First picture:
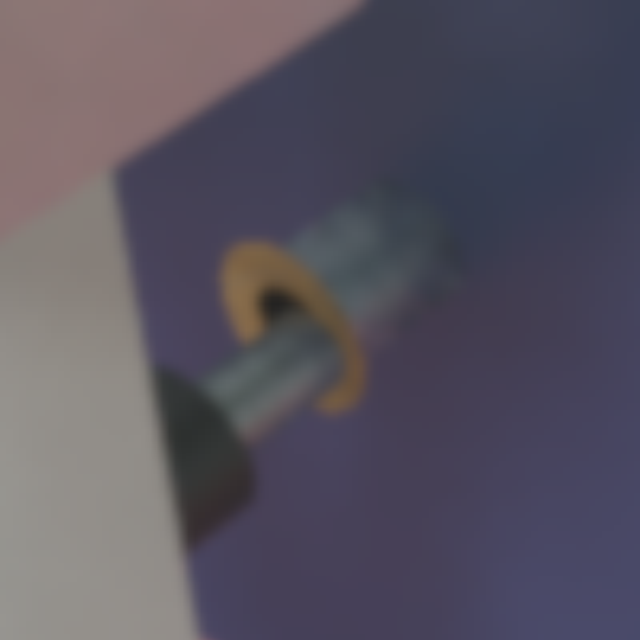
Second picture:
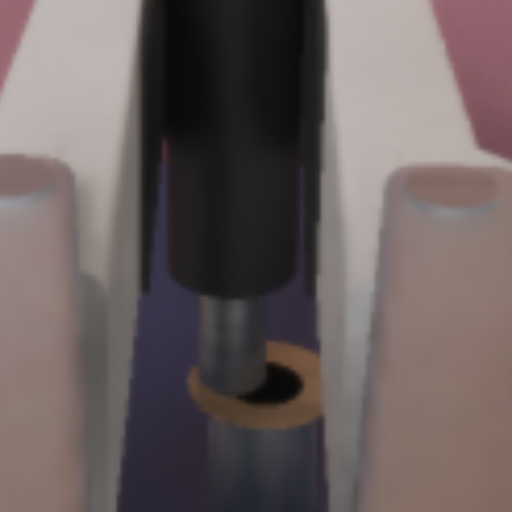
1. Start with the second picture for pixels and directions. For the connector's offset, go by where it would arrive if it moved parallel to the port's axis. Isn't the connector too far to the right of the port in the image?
No

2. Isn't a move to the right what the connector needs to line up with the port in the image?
Yes
